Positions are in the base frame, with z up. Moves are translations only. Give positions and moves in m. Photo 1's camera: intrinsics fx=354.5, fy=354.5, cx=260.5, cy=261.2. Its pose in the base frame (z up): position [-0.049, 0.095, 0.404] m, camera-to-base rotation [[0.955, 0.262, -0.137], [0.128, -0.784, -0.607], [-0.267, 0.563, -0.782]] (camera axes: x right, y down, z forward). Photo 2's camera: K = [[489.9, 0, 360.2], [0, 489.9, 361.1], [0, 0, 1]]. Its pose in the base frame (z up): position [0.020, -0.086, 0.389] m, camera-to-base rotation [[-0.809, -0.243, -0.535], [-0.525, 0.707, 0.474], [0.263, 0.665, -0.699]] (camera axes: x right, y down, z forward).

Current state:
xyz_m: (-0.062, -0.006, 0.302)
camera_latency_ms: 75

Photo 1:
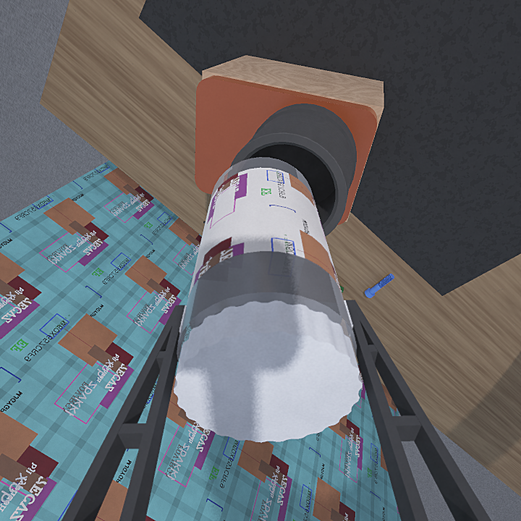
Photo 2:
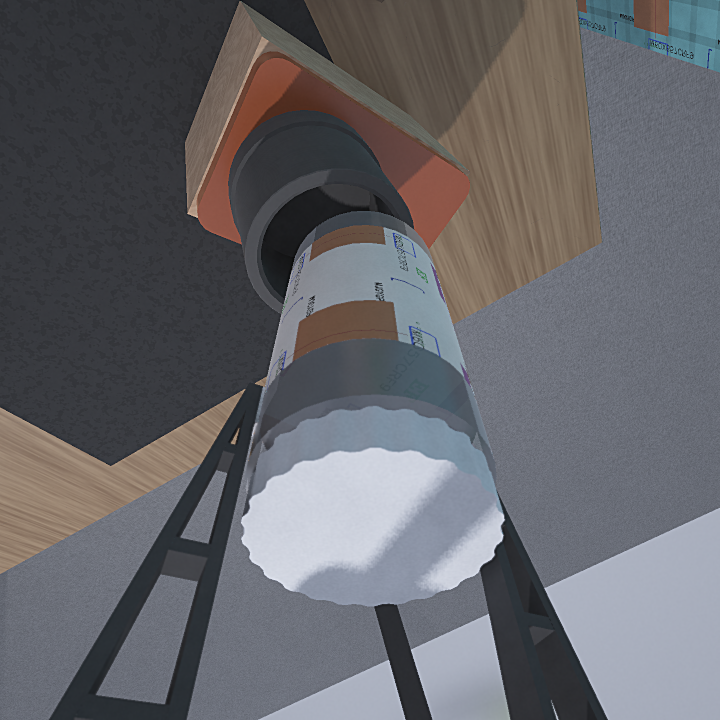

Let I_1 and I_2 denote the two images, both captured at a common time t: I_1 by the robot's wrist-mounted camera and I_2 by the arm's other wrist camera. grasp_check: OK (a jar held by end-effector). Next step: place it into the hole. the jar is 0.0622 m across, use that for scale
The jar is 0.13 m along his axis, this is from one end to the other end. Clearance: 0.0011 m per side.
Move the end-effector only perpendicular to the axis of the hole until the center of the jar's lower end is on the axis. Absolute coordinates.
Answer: (-0.052, -0.004, 0.302)

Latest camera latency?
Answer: 75 ms

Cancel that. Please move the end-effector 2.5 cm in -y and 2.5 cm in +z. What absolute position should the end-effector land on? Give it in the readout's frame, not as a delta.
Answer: (-0.062, -0.031, 0.327)
